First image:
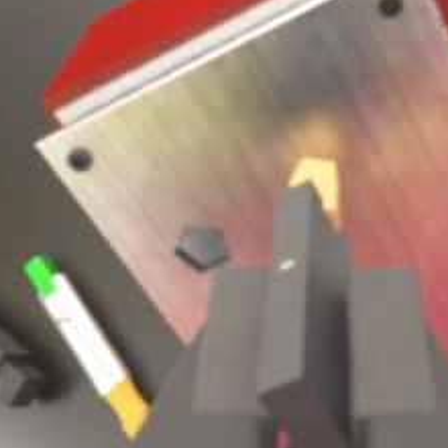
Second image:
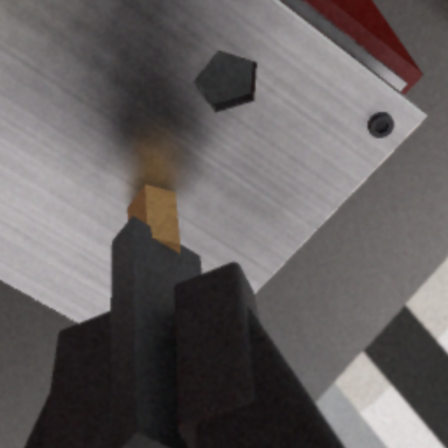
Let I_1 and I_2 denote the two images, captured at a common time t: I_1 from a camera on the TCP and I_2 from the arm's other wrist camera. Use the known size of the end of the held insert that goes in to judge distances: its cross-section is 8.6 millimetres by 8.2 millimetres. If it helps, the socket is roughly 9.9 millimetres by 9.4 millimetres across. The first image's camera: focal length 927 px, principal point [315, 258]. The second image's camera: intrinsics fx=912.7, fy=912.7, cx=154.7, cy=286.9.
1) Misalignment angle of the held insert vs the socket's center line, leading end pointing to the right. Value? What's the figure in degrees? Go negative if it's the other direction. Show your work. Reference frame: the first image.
Leading end at [316, 178]
50 mm back along its center line: [309, 364]
If it were straight, that would be at [310, 367]
The difference has a component of 1.5 px to the left
At about 8.08 px/mm, that's 1.5 / 8.08 = 0.2 mm
Its back end leans asin(0.2 / 50) = 0° that way
=> 0
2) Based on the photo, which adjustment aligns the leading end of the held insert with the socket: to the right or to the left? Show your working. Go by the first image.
Leading end at [316, 178], socket at [203, 249]
Gap along the axis ≈ 0.5 mm
Pushed straight in, it lands at [316, 176]
Its miss has a component of 102.4 px to the right
Scale that way ≈ 5.77 px/mm
Offset = 102.4 / 5.77 = 17.7 mm
=> Left
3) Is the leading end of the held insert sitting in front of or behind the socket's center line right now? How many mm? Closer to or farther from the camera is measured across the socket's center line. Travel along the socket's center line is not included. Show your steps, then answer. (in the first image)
The first image: leading end at [316, 178], socket at [203, 249]
The second image: leading end at [153, 205], socket at [227, 82]
Let g be the gap along the axis, d the offset away from the first image's camera, and s the offset to the right in the first image
s ≈ 17.8 mm
In the first image it looks -15.8 mm out along the axis: 0.54 g + 0.84 d - 0.08 s = -15.8
In the second image it looks 17.1 mm out along the axis: 0.39 g - 0.92 d + 0.05 s = 17.1
Solving: g = 0.5 mm, d = -17.4 mm
=> In front, 17.4 mm
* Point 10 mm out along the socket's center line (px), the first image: [196, 280]
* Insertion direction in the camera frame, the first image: [0.01, -0.54, 0.84]
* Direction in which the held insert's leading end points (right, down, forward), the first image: [0.02, -0.53, 0.85]
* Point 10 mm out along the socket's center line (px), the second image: [233, 108]
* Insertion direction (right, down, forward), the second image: [-0.02, -0.58, 0.82]
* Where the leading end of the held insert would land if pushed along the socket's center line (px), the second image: [153, 203]
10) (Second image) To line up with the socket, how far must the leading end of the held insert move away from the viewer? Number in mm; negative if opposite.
-20.3
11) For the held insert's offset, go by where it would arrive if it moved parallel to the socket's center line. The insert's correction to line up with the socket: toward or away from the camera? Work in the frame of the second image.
Toward
